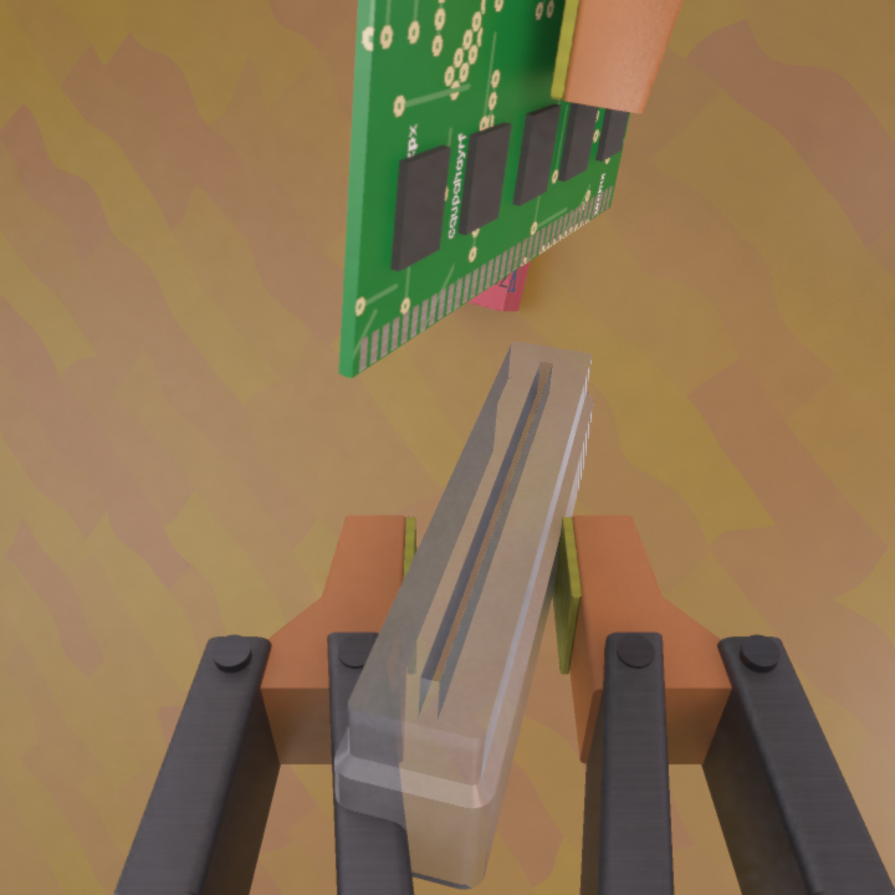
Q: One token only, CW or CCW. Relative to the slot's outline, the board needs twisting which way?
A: CCW
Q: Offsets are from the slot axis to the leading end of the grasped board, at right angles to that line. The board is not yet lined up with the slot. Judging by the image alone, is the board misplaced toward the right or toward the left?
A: Toward the left
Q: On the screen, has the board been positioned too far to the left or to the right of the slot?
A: It has been positioned too far to the left.
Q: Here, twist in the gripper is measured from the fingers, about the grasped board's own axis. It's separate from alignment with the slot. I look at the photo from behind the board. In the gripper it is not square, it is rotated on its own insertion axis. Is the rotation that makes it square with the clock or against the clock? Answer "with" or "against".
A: against
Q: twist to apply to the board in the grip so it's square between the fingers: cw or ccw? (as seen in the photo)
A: ccw
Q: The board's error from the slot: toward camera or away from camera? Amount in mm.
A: Away from camera, 10.6 mm.
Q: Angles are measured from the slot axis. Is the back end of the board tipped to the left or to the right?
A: right
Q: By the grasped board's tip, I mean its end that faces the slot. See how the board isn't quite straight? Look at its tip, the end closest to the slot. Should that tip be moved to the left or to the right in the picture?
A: Right
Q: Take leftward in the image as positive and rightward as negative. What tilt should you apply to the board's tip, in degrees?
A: -3.5°
